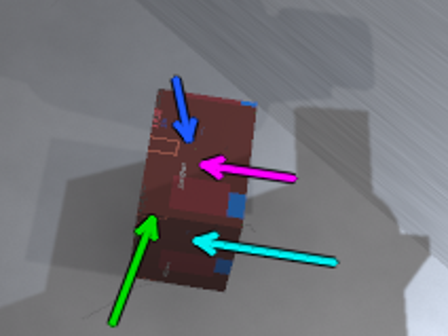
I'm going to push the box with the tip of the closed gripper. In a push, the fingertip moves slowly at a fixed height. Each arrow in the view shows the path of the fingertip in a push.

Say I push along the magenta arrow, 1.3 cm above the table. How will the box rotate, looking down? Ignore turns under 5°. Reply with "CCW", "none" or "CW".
CCW
